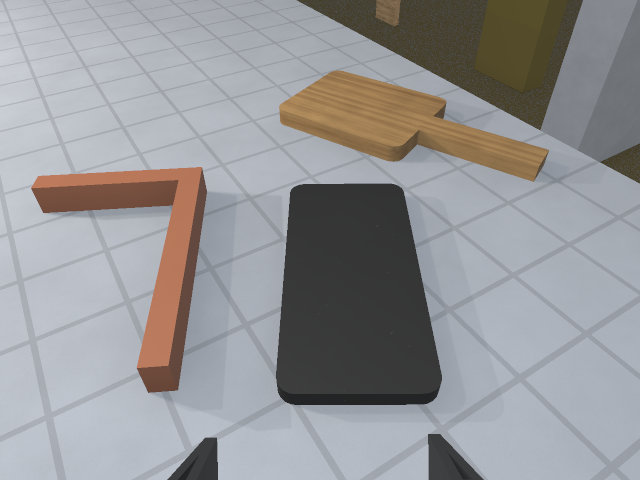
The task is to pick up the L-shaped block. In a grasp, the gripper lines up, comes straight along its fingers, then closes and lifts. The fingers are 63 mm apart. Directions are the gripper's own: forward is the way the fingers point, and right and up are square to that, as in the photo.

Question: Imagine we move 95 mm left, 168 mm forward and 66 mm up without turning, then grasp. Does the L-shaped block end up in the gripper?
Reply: Yes.

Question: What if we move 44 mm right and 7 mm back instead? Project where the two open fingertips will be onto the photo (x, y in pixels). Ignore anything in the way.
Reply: (365, 472) and (587, 469)

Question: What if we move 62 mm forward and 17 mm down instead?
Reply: (248, 430) and (396, 428)
